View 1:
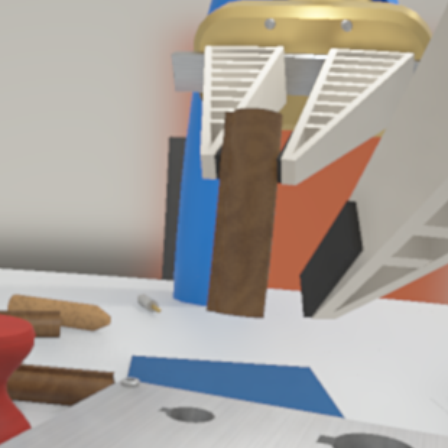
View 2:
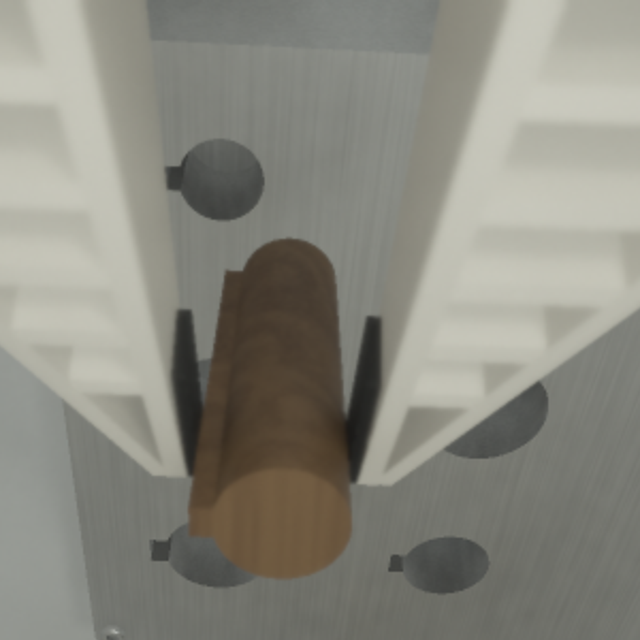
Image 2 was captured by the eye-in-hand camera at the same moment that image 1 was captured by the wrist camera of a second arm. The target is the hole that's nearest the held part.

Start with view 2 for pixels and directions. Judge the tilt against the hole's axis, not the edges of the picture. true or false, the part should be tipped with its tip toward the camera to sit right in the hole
true

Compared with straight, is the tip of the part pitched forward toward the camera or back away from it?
The tip is pitched back away from the camera.

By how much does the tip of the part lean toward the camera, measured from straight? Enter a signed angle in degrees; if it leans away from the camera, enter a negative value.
-7.5°

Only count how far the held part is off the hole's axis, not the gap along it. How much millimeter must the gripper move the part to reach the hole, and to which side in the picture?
13.1 mm to the left

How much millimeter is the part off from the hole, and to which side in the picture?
13.1 mm to the right
